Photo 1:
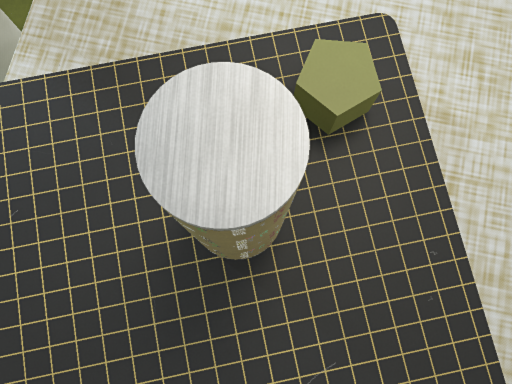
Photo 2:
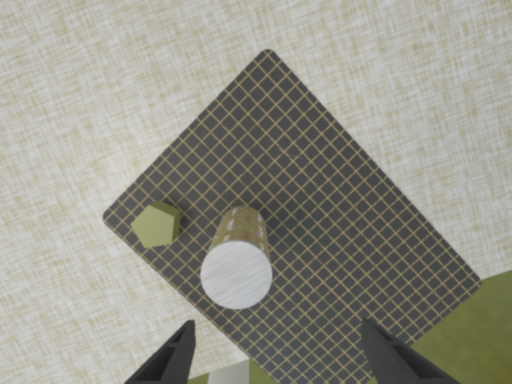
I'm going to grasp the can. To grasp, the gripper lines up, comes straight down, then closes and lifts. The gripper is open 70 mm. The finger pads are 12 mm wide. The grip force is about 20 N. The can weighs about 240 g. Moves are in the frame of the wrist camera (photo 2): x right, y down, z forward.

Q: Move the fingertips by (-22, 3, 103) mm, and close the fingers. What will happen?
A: It's held firmly, and lifts cleanly.

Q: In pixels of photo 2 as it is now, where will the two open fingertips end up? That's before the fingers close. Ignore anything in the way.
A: (193, 274) and (285, 273)

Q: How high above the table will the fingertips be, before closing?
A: 128 mm
